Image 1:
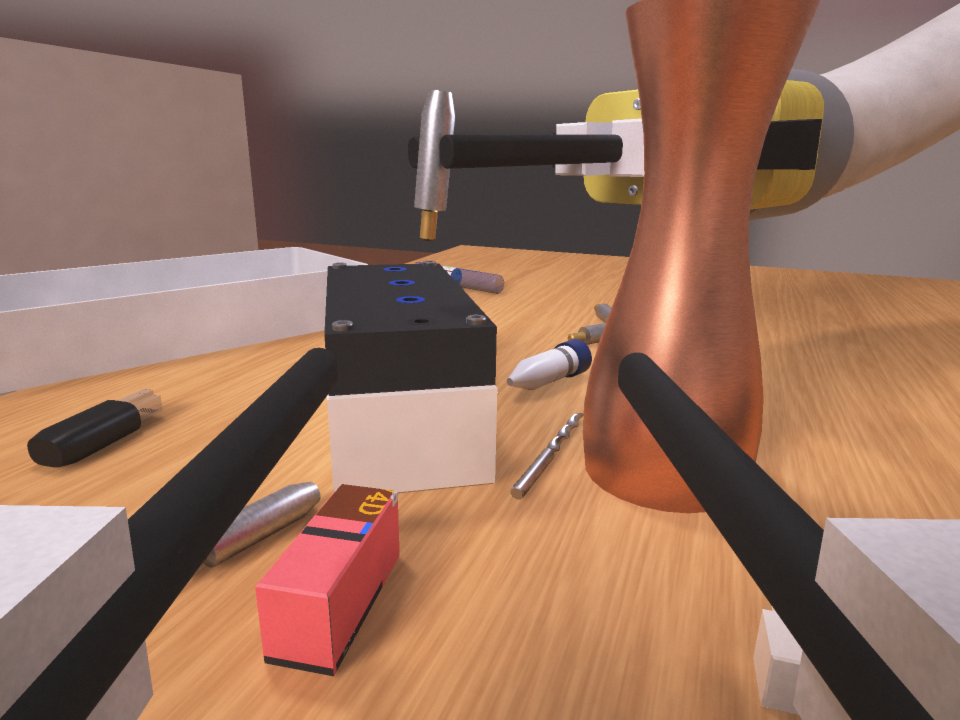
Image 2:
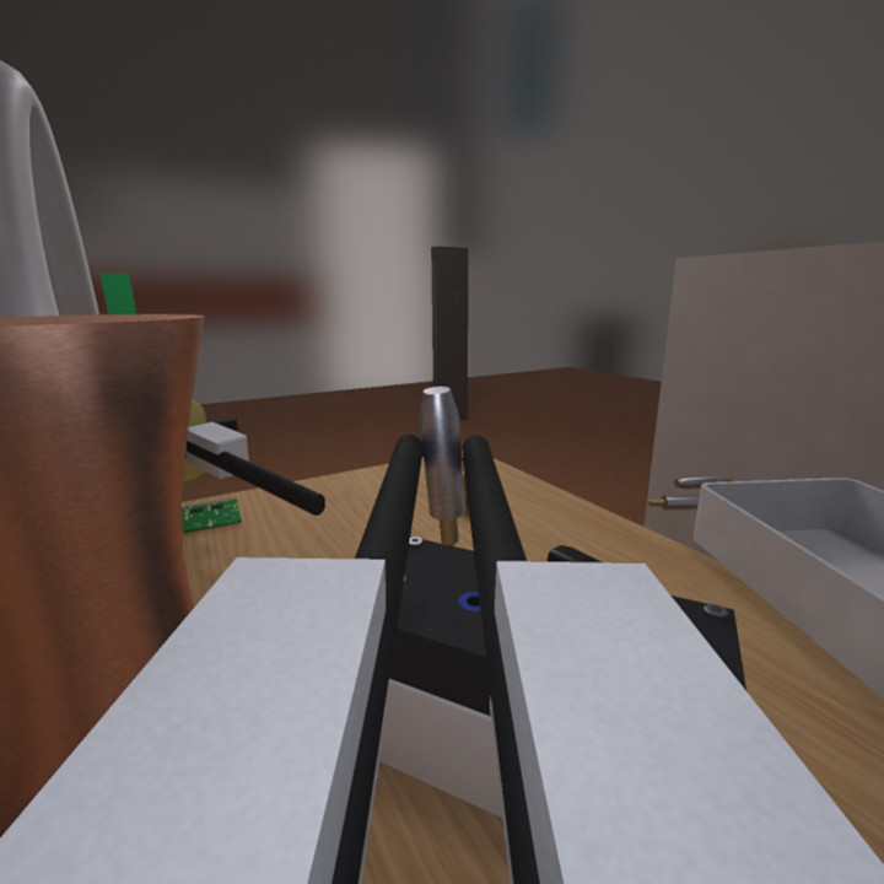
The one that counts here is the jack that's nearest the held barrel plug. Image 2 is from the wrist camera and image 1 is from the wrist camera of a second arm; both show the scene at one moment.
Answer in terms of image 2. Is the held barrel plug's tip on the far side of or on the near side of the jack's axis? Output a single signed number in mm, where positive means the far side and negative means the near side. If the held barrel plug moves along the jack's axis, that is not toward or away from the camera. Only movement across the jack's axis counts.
-2.7
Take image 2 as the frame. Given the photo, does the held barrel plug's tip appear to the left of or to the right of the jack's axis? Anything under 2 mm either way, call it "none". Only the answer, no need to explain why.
left
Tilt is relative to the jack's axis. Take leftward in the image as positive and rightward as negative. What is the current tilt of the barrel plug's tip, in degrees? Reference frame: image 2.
-4.0°
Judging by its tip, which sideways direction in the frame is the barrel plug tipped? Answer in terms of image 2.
Right
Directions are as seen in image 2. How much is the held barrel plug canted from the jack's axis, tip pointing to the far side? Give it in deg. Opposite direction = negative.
+4.5
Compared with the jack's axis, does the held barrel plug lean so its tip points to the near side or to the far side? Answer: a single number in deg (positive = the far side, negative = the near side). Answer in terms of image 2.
+4.5
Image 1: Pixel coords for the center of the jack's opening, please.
(410, 299)
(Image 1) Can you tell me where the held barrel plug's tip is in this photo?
(427, 240)
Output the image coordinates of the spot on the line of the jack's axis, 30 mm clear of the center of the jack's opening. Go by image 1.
(408, 216)
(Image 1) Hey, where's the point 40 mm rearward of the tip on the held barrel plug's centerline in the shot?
(438, 118)
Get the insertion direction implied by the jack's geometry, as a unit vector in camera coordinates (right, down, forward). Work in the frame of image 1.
[-0.01, 0.95, 0.32]
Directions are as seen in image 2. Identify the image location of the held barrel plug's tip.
(450, 542)
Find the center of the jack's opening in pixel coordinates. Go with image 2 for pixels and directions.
(475, 601)
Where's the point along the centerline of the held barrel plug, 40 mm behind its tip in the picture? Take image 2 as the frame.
(439, 419)
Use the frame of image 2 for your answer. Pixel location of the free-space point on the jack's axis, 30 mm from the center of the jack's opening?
(476, 516)
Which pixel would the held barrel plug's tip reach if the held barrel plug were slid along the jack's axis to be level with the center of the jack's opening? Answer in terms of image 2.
(450, 605)
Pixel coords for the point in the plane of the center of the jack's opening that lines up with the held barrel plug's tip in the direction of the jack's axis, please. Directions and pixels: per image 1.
(428, 302)
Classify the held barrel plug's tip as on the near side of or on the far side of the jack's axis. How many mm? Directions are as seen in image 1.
near side, 5.5 mm
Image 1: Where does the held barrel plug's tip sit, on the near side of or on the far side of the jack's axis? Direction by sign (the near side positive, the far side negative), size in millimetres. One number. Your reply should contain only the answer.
+5.5
